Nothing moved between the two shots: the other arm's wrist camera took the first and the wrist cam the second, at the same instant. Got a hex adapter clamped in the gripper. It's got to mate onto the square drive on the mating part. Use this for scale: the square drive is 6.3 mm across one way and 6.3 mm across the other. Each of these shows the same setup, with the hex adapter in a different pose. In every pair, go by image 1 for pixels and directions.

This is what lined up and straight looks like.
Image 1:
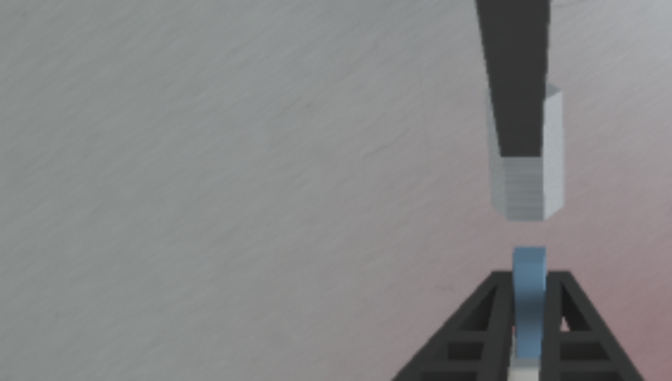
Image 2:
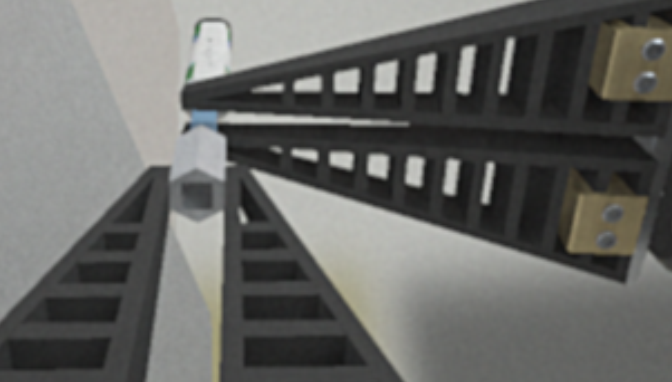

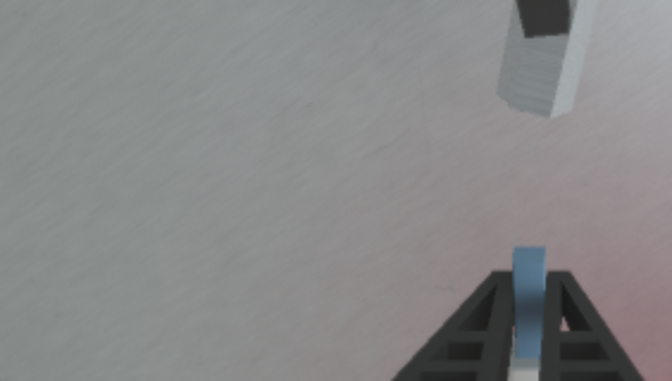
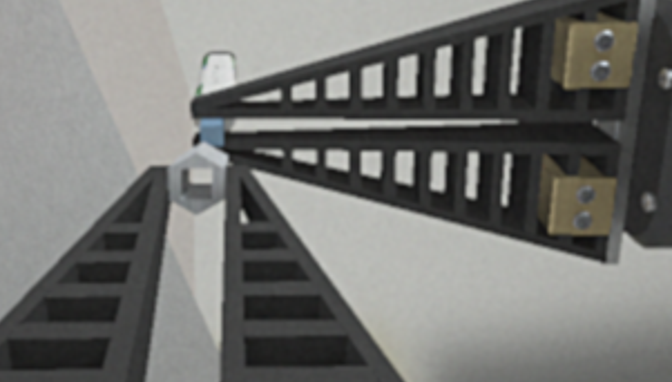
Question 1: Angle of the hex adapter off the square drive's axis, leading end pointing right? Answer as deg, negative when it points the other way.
-13
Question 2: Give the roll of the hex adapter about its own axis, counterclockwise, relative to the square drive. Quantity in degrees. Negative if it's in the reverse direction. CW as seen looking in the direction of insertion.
-2
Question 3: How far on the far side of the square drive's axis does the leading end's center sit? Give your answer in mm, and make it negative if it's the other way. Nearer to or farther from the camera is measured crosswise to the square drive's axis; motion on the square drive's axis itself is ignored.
0.6
